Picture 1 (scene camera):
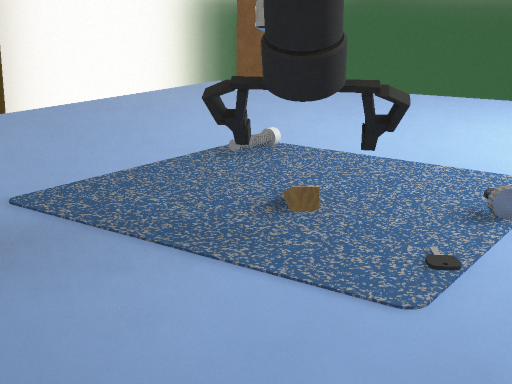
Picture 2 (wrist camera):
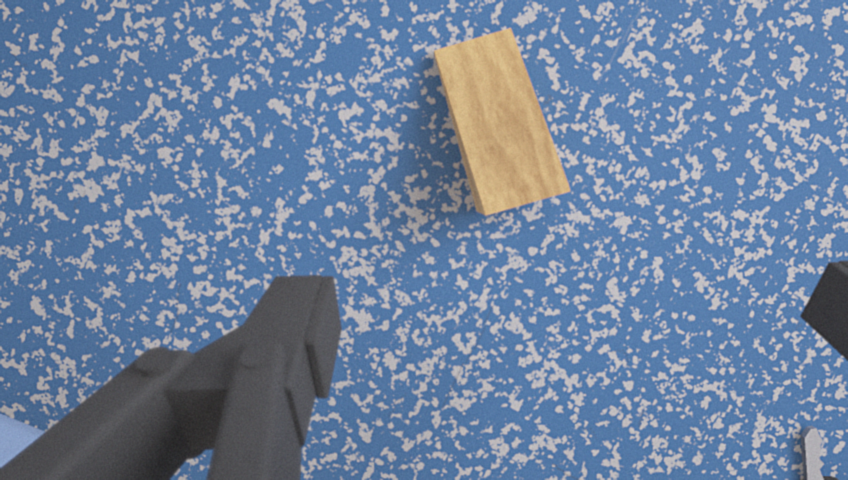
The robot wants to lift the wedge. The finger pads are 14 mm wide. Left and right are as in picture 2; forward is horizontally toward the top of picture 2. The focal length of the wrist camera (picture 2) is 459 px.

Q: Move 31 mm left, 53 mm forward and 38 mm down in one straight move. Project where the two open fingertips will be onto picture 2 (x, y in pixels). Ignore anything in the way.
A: (245, 75) and (599, 65)

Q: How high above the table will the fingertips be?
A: 28 mm

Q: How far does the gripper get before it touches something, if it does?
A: All the way

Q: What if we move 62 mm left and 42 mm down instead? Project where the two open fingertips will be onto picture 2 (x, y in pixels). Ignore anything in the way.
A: (150, 267) and (478, 258)
